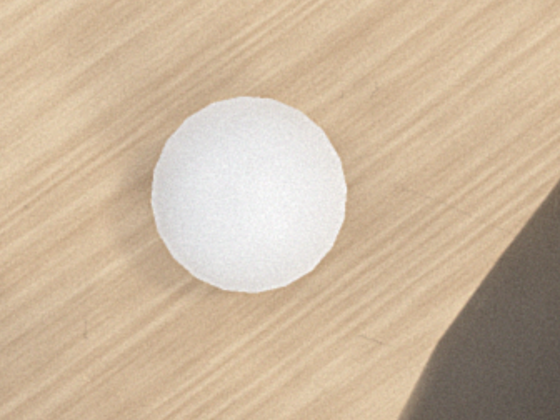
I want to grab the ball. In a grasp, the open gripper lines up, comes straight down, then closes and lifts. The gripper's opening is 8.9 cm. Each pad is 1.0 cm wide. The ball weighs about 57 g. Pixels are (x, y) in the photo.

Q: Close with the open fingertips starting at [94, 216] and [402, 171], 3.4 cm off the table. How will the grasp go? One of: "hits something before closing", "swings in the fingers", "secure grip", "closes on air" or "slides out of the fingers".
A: secure grip
